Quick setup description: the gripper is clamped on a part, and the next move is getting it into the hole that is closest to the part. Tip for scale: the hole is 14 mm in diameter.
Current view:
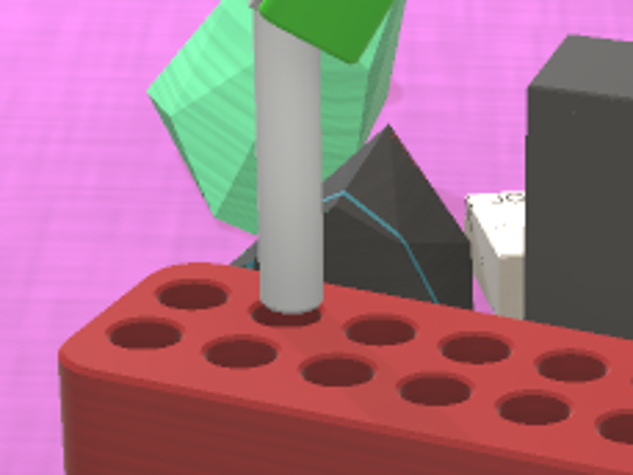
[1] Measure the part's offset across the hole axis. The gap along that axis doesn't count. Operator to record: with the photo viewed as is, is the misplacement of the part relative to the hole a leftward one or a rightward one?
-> Rightward
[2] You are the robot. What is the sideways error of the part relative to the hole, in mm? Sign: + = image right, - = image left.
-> +1 mm
